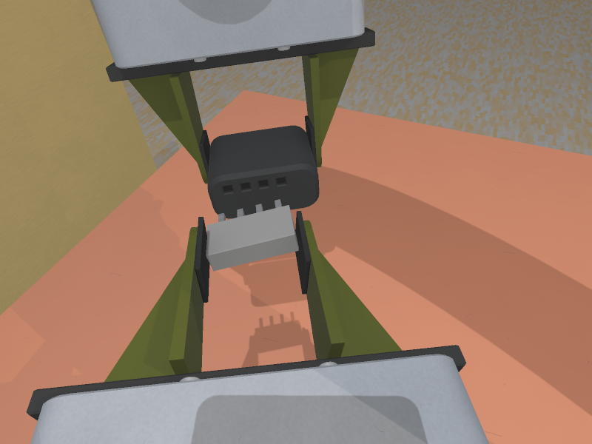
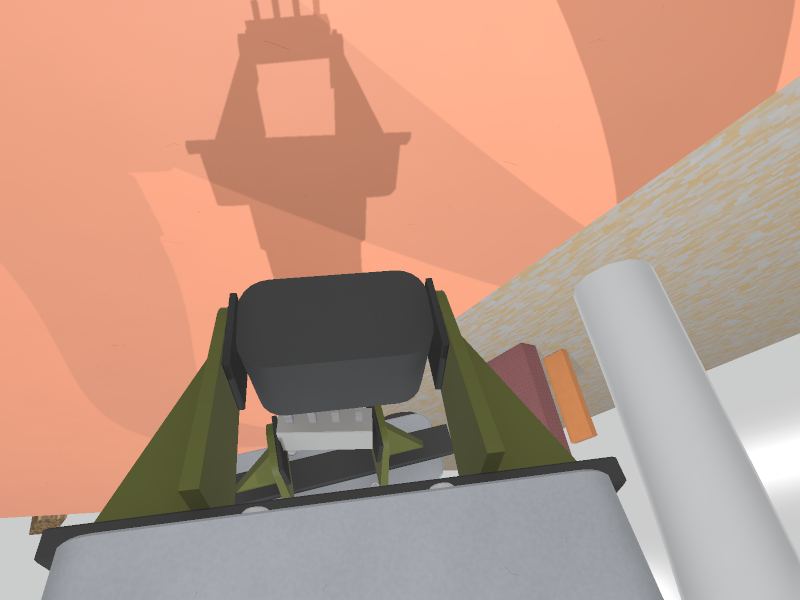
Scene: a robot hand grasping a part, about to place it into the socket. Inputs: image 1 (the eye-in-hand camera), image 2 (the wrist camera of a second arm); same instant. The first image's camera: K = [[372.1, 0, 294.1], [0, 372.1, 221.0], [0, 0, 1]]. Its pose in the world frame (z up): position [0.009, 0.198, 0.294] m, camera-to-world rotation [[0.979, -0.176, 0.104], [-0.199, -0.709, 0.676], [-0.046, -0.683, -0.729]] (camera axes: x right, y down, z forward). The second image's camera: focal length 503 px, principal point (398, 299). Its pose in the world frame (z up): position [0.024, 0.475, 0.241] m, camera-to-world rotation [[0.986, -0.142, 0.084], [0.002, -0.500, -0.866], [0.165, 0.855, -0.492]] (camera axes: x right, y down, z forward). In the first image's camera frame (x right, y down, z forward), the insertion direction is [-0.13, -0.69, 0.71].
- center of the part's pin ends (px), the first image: (249, 208)
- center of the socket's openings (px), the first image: (254, 185)
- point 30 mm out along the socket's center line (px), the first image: (258, 233)
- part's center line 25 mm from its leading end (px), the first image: (253, 251)
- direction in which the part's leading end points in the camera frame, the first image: [-0.14, -0.64, 0.75]
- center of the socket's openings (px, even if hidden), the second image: (328, 391)
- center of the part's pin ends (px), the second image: (323, 409)
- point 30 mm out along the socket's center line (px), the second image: (333, 423)
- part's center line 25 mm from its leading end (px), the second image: (328, 437)
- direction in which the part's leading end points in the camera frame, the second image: [0.04, -0.59, -0.80]
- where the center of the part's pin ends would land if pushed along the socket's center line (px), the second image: (320, 392)
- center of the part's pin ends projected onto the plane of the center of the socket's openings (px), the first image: (248, 186)

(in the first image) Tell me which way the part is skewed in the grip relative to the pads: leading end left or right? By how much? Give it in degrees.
left, 1°

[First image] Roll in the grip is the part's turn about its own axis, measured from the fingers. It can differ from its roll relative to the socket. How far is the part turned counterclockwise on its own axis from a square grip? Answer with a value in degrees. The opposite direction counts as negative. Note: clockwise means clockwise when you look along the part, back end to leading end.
13

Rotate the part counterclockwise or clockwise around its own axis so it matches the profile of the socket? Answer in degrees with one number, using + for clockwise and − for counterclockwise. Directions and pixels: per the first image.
6

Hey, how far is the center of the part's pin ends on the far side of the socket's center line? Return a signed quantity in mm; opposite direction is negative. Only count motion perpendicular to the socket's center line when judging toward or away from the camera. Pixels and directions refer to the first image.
0

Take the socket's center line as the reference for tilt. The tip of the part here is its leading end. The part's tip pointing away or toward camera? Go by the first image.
away
